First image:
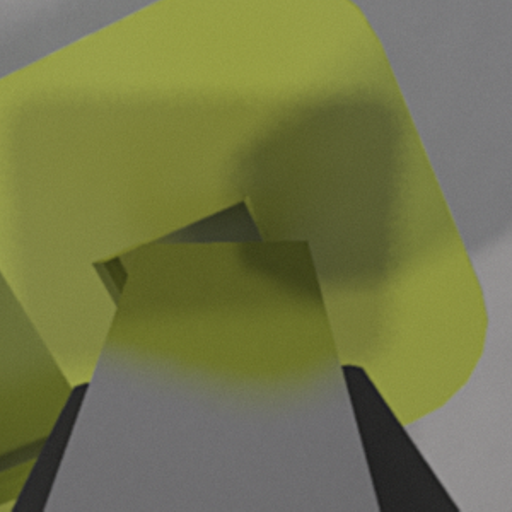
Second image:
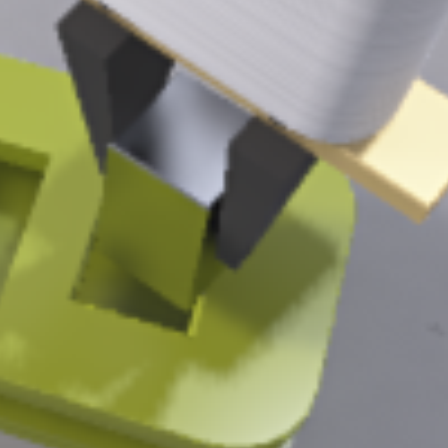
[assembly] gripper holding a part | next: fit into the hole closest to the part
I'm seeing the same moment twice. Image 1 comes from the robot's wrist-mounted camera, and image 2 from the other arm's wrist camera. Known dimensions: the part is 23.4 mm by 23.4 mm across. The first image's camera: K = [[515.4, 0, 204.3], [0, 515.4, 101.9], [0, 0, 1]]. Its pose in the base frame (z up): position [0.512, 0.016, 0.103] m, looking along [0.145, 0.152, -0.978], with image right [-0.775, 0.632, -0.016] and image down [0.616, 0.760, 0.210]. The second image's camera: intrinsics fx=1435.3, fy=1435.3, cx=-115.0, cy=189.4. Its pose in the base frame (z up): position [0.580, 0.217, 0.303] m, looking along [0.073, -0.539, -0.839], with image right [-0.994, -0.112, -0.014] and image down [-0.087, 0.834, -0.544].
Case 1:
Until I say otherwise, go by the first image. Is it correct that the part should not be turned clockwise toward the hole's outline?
Yes
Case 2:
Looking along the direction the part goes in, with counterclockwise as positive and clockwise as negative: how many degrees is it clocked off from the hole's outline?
-22°
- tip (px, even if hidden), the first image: (226, 313)
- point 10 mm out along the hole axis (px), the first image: (205, 340)
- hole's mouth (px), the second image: (146, 266)
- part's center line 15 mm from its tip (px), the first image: (224, 395)
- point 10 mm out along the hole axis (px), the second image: (152, 243)
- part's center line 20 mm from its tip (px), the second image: (183, 194)
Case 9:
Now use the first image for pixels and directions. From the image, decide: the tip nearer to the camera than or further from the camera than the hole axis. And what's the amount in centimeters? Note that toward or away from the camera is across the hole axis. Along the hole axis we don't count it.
0.35 cm nearer
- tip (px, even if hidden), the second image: (173, 245)
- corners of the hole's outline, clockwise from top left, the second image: (105, 204), (216, 236), (189, 332), (74, 297)
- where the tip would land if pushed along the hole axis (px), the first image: (225, 281)
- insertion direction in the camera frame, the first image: [0.02, -0.21, 0.98]
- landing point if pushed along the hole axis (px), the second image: (167, 265)
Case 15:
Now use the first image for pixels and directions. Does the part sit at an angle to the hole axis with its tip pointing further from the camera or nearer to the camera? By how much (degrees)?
2° nearer
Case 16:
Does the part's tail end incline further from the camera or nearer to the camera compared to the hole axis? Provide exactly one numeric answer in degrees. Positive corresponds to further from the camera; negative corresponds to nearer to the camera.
2
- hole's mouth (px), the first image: (206, 300)
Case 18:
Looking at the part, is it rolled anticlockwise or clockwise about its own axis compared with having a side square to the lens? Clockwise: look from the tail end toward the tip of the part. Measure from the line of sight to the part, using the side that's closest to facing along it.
anticlockwise
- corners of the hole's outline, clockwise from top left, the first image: (100, 266), (244, 203), (308, 333), (171, 389)
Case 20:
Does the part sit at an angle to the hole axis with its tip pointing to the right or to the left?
right
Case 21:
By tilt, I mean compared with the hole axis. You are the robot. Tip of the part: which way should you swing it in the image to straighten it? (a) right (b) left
b
